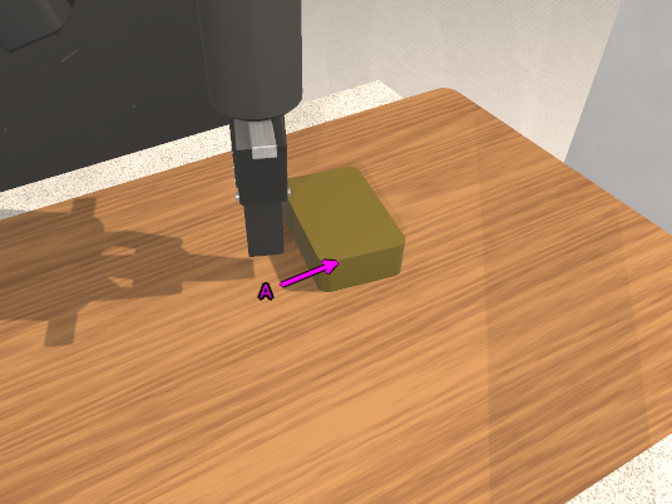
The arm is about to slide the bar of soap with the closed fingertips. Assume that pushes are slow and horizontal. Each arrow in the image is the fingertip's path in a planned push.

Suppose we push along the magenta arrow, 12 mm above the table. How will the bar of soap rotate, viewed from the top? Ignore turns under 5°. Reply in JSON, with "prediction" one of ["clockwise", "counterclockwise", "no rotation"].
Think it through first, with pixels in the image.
The push goes from (282, 284) to (335, 263).
In the image, it goes mostly right.
The center of mass is at (339, 225).
The push's line passes below the center of mass.
Pushing right, below the center of mass, turns it counterclockwise.
Answer: {"prediction": "counterclockwise"}
